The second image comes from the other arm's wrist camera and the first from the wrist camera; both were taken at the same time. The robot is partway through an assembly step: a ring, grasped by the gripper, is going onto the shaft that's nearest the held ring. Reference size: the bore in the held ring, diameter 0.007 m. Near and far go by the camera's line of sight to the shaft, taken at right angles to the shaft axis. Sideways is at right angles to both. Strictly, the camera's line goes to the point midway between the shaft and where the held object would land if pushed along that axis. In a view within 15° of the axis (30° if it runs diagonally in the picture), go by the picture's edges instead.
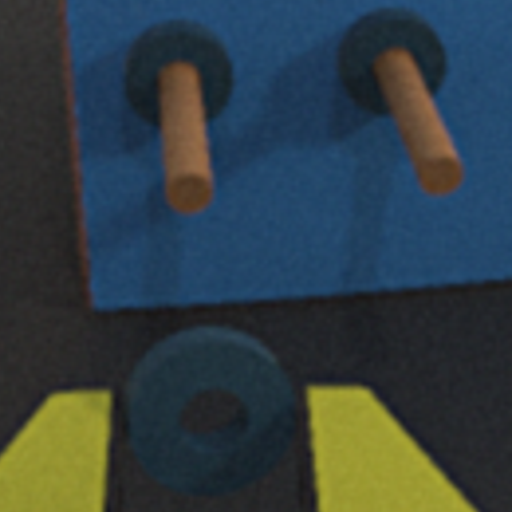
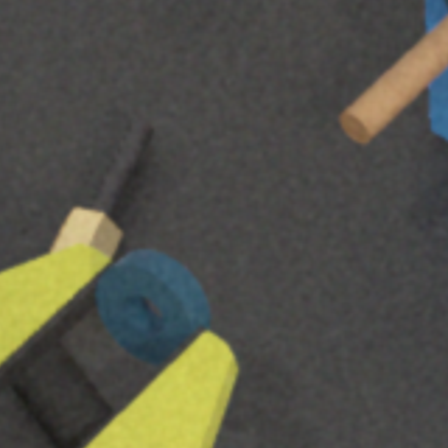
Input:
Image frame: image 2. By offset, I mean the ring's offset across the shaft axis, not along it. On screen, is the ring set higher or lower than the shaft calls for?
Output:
higher

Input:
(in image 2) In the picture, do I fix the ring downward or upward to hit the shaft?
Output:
Fix it downward in the picture.

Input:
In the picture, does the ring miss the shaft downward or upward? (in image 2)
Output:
It misses upward in the picture.

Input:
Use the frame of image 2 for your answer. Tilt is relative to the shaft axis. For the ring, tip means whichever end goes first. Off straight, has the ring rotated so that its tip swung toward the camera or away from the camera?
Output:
Away from the camera

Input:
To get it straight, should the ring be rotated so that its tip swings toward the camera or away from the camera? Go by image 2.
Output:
Toward the camera

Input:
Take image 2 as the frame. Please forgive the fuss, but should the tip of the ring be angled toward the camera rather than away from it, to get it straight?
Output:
Yes
